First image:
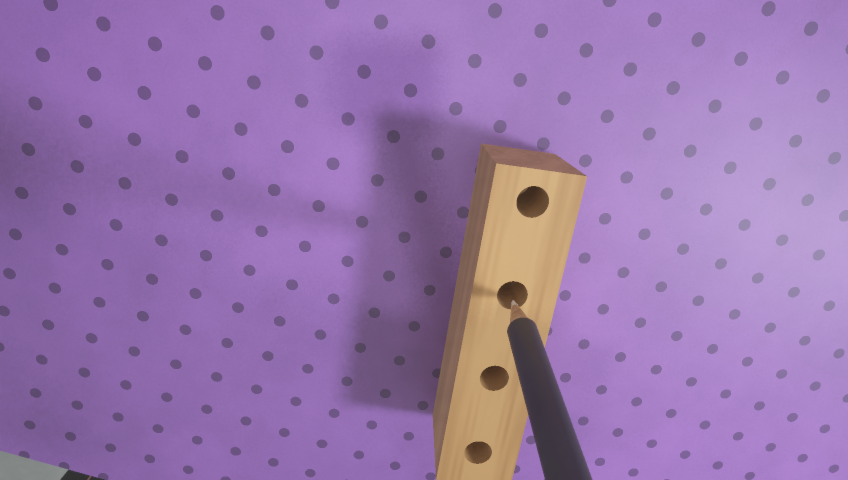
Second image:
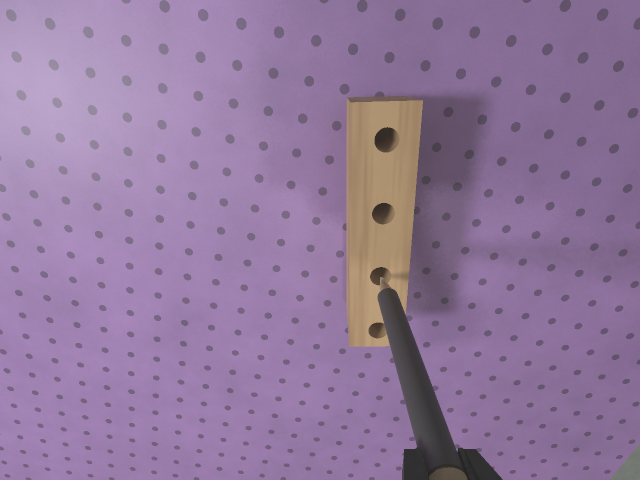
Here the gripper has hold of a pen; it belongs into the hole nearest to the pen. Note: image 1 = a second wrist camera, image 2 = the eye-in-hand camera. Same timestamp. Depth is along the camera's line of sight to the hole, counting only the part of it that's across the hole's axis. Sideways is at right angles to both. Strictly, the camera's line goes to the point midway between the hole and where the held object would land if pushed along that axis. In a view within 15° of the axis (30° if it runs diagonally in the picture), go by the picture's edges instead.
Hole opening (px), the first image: [512, 295]
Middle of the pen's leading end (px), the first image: [513, 301]
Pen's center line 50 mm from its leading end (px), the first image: [539, 387]
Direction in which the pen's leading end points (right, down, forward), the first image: [0.01, -0.37, 0.93]
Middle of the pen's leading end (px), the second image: [381, 277]
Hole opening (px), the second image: [380, 276]
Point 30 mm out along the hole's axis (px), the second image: [388, 308]
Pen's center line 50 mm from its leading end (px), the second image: [399, 335]
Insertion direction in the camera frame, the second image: [0.03, -0.41, 0.91]
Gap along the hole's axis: 3.0 mm
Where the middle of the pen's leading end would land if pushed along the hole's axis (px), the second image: [380, 274]
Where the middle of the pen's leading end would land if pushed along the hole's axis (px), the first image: [511, 297]

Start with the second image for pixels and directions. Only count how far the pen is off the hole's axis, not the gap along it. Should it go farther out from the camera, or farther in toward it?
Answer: Farther out from the camera, 1.0 mm.

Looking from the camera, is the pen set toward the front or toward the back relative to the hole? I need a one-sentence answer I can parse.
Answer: It is set toward the front.

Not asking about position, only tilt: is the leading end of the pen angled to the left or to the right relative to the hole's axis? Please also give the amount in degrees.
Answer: Left, 2 degrees

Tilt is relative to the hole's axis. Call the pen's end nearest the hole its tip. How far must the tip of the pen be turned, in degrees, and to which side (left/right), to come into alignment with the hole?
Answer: 2 degrees, right

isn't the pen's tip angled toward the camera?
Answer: no

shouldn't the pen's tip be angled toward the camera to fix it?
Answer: yes
